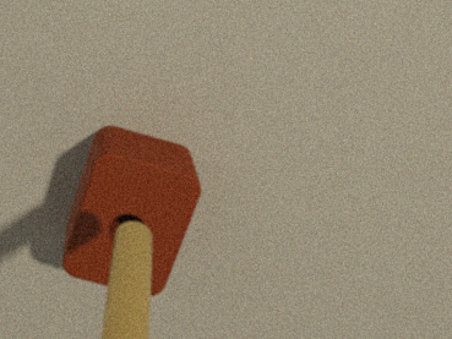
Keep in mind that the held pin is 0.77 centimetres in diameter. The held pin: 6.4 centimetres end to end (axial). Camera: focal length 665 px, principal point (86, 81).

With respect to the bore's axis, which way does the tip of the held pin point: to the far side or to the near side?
near side

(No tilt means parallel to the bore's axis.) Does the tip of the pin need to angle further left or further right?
Further left

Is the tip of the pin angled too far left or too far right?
Too far right

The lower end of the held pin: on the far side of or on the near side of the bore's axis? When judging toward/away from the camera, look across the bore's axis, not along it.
near side

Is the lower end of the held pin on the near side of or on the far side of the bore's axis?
near side

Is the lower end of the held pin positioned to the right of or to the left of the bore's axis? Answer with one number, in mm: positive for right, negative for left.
1

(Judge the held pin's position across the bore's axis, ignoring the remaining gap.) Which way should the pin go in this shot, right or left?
It should go left.

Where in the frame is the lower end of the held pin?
(133, 238)

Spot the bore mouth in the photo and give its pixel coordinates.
(127, 230)

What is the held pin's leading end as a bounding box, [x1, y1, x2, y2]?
[114, 221, 152, 254]

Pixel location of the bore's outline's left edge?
(108, 232)

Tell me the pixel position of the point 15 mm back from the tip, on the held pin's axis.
(129, 285)

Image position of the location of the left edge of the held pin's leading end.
(114, 238)

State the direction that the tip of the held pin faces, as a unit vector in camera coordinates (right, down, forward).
[0.11, -0.35, 0.93]

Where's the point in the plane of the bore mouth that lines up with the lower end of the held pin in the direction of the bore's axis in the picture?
(130, 196)
